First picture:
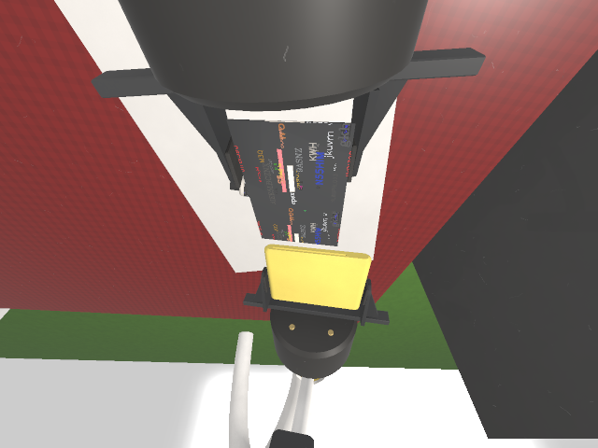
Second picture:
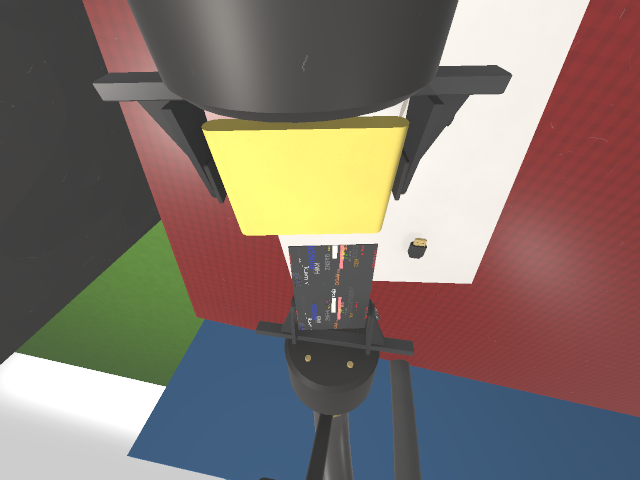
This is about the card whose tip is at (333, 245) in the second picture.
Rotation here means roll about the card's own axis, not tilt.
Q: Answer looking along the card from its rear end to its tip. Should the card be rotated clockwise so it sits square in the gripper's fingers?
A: no
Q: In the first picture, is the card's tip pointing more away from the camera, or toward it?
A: away
